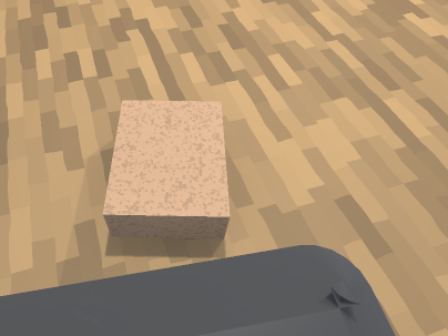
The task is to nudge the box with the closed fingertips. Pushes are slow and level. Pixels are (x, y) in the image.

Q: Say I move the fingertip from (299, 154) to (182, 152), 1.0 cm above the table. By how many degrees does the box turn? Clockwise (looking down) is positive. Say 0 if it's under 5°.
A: -19
